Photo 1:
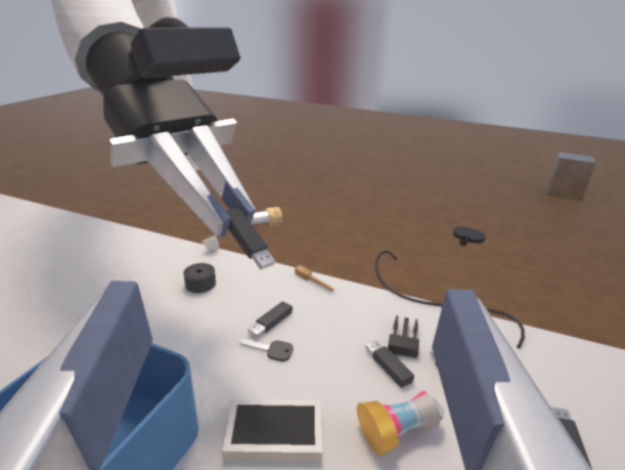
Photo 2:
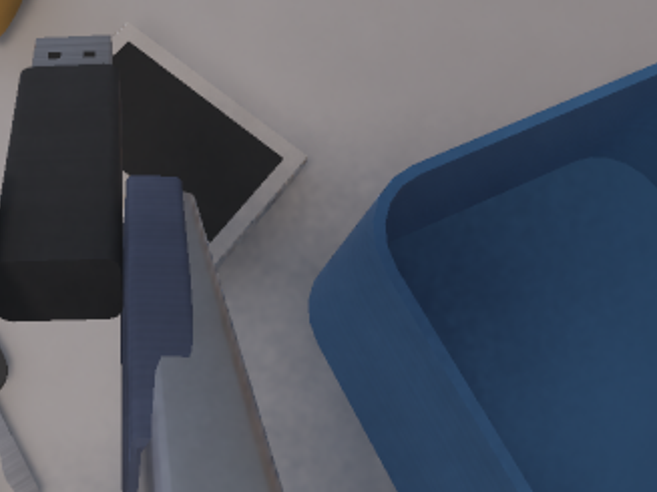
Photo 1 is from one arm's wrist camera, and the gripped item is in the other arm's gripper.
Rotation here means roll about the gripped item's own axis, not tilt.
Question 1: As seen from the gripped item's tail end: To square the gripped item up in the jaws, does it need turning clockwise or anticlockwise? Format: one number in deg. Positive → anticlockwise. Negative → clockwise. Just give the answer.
-5
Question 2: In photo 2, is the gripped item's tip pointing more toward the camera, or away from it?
Away
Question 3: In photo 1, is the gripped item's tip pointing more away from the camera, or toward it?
Toward
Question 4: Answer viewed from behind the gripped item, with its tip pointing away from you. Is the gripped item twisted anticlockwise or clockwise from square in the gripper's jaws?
Anticlockwise
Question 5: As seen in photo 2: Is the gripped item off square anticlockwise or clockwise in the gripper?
Anticlockwise
